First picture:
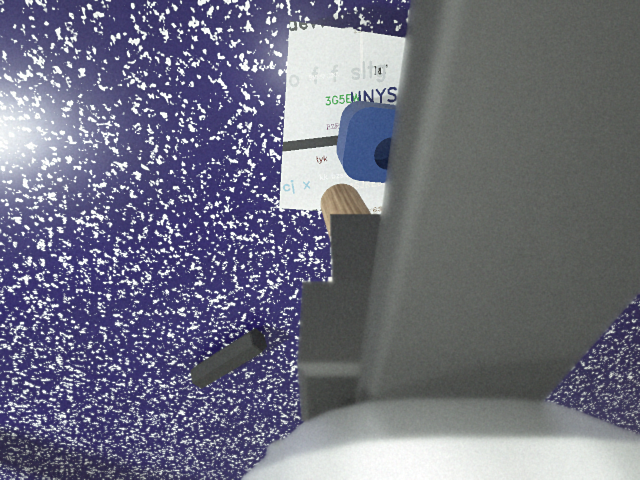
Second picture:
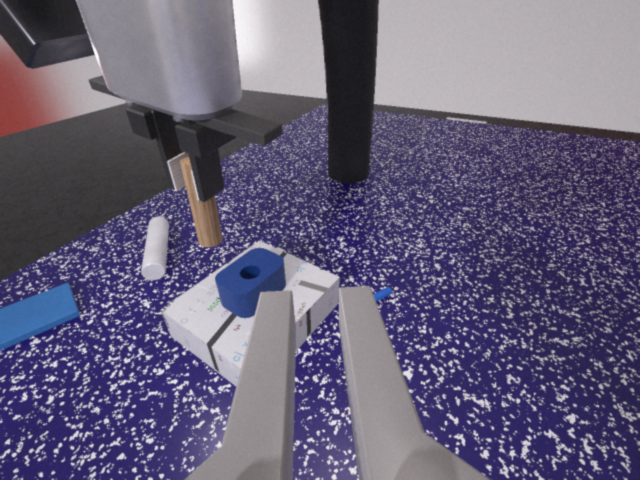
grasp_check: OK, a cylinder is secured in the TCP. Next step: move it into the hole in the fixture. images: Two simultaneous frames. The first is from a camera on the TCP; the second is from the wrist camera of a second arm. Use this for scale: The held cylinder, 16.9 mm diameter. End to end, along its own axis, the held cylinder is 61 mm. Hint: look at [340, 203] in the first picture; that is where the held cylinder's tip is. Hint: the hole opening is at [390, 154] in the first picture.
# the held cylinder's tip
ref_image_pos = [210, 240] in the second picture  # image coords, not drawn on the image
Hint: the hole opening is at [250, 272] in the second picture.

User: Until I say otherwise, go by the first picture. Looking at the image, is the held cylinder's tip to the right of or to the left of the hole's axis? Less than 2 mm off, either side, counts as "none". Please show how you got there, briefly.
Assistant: Tip at [340, 203], hole at [390, 154]
Gap along the axis ≈ 61.8 mm
Pushed straight in, it lands at [326, 161]
Its miss has a component of 63.4 px to the left
Scale that way ≈ 1.67 px/mm
Offset = 63.4 / 1.67 = 38.0 mm
Answer: left

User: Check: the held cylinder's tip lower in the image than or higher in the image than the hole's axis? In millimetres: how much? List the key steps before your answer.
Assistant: Tip at [340, 203], hole at [390, 154]
Gap along the axis ≈ 61.8 mm
Pushed straight in, it lands at [326, 161]
Its miss has a component of 6.1 px toward the bottom of the picture
Scale that way ≈ 1.69 px/mm
Offset = 6.1 / 1.69 = 3.6 mm
Answer: 3.6 mm lower

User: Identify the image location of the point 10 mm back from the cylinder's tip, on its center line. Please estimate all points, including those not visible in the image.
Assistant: [344, 213]

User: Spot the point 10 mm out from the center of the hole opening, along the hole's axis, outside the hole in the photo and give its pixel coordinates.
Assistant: [395, 158]

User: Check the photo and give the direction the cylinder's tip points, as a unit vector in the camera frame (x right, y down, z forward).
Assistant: [-0.12, -0.50, 0.86]

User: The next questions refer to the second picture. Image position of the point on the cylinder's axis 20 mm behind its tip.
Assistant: [206, 216]

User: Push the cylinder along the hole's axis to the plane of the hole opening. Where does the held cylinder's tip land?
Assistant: [225, 300]
